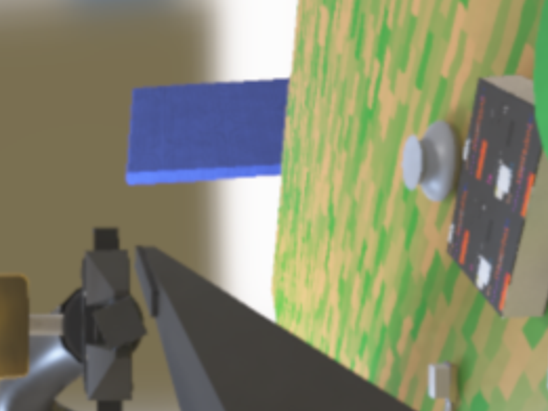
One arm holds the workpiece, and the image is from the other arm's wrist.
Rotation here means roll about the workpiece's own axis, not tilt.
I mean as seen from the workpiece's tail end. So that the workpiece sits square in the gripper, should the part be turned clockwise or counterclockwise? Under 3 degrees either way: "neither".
counterclockwise

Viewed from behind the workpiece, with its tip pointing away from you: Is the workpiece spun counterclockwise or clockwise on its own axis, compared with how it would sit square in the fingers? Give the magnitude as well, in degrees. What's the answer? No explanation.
clockwise, 23 degrees

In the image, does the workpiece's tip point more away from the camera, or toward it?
toward
